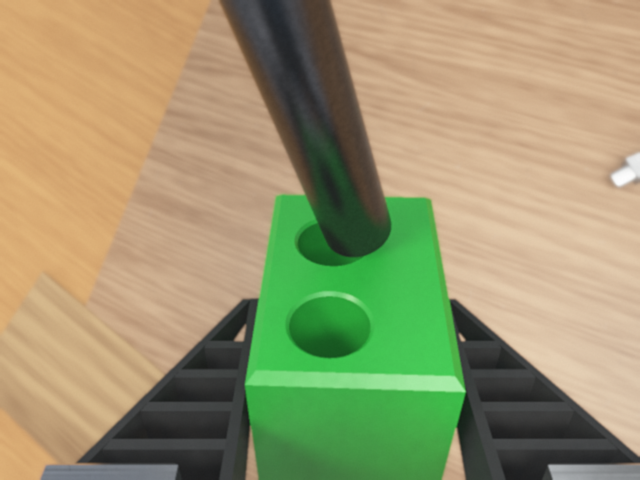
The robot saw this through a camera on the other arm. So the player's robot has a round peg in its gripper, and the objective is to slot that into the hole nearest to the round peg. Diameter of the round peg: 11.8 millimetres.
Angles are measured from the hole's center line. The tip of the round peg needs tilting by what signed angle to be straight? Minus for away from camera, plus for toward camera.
+16°
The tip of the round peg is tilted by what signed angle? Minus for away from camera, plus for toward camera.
-16°
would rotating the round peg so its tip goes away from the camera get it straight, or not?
no
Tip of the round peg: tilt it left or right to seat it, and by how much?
Left by 14°
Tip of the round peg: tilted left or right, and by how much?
Right by 14°
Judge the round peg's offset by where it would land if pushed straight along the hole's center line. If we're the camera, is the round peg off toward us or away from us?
away from us
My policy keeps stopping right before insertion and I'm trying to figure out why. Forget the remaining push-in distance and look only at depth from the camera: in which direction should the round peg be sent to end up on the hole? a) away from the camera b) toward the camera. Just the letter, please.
b
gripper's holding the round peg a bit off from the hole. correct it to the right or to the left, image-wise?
to the left
